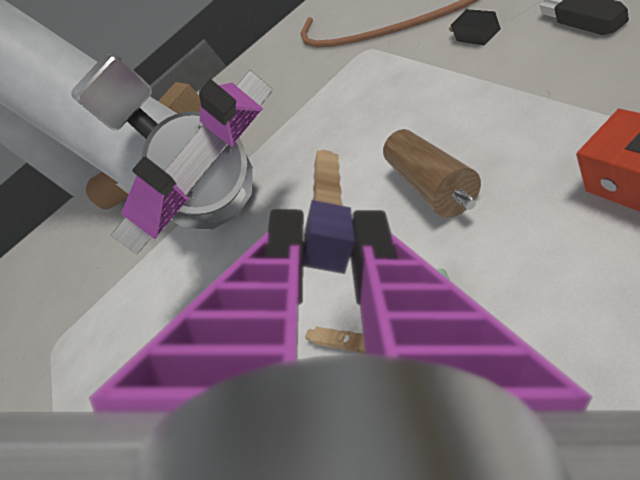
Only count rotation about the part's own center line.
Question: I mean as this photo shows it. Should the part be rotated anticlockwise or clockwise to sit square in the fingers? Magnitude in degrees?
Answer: 11° anticlockwise
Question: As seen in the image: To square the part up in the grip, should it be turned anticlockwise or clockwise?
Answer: Anticlockwise
